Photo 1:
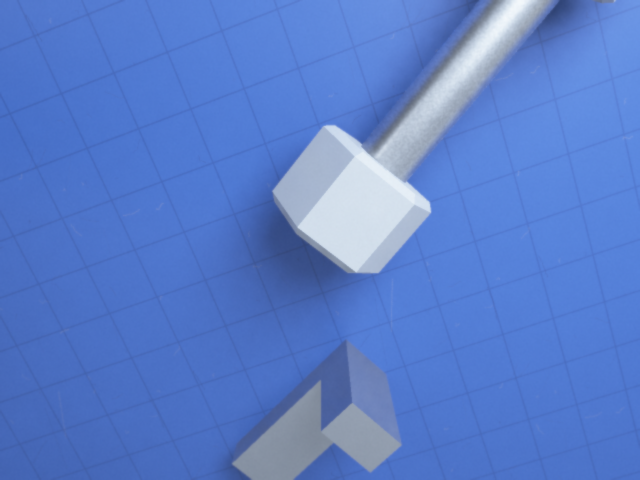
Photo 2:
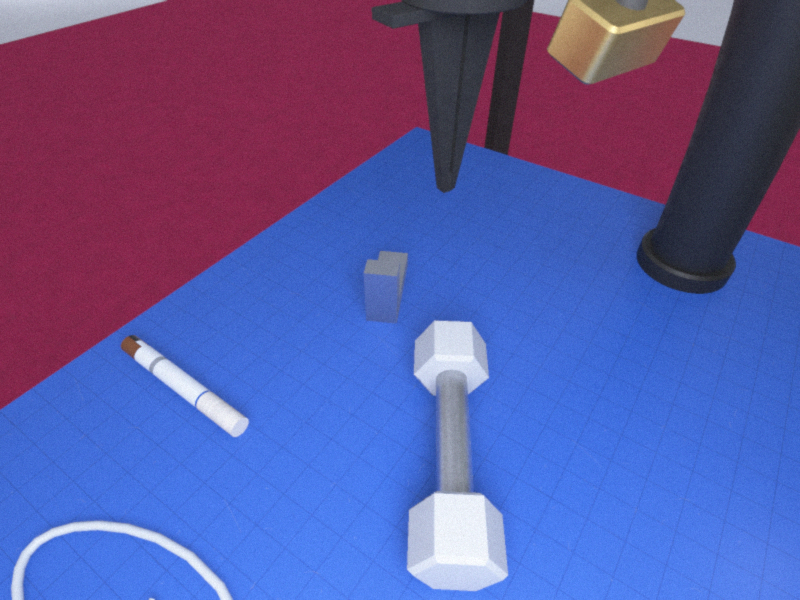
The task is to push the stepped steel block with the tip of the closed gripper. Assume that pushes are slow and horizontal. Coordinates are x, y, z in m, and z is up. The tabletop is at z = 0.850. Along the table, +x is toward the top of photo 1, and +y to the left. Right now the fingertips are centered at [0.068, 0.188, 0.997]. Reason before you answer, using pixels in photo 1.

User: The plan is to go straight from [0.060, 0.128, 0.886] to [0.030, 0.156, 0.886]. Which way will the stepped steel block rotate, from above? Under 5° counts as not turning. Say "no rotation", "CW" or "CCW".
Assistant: Center of mass: [325, 415]
Path: [433, 338] to [366, 399]
The line of the push goes through the center of mass.
That leaves almost no lever to turn it.
Answer: no rotation
